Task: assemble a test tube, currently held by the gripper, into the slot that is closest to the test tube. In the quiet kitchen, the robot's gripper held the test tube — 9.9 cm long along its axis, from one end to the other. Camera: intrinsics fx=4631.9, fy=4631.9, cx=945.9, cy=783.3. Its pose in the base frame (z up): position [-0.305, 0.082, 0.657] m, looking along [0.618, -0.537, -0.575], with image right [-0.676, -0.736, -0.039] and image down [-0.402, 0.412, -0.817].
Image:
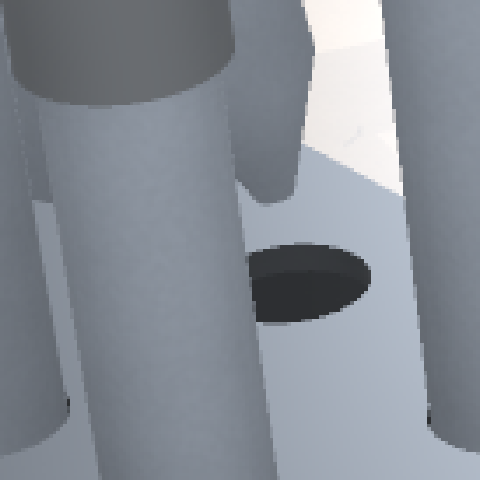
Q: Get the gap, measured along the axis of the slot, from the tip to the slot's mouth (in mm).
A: 8.4 mm
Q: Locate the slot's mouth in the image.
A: (290, 283)
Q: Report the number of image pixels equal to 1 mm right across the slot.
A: 12.0
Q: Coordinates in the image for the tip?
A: (275, 194)
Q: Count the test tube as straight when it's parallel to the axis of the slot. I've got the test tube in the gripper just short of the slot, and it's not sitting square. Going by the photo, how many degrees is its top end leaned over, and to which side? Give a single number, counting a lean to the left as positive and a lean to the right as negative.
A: 8°
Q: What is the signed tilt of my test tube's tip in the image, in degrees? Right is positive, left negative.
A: 8°
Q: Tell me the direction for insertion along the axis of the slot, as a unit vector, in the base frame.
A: [0.00, 0.00, -1.00]
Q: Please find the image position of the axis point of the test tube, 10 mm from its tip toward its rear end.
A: (242, 87)
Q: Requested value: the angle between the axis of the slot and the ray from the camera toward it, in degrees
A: 62°
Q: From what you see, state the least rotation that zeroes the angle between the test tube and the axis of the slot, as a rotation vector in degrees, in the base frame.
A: [6, -6, 0]
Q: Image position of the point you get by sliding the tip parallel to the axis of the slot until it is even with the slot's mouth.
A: (287, 284)
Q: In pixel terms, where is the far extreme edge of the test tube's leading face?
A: (274, 186)
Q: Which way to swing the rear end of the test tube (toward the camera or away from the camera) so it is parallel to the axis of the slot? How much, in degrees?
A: Toward, 2°
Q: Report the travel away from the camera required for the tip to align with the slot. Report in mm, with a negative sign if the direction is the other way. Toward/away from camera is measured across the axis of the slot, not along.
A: 0.1
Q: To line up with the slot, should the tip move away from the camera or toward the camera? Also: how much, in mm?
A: Away, 0.1 mm
